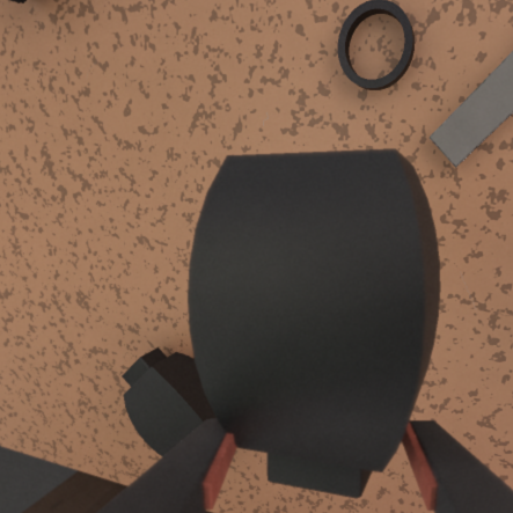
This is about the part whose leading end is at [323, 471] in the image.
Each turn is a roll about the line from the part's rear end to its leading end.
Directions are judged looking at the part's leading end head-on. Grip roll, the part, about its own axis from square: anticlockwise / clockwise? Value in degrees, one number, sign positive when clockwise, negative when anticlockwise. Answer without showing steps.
-18
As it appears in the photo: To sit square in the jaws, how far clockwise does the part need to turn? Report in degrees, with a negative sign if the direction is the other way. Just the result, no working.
-18
